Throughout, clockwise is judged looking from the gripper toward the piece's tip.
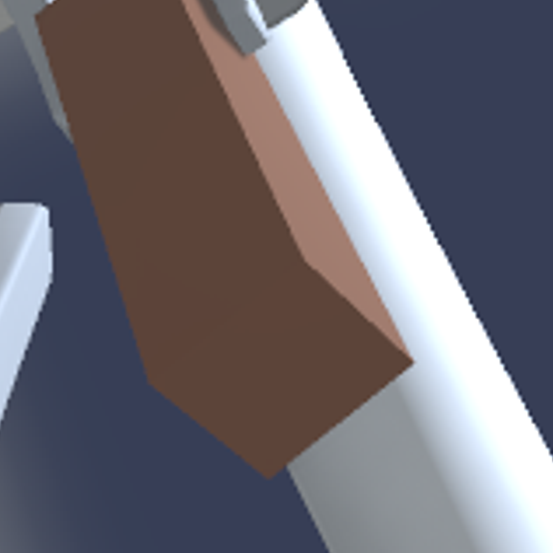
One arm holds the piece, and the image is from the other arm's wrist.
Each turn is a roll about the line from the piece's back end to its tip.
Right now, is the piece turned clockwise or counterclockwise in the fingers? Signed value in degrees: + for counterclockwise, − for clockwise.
-9
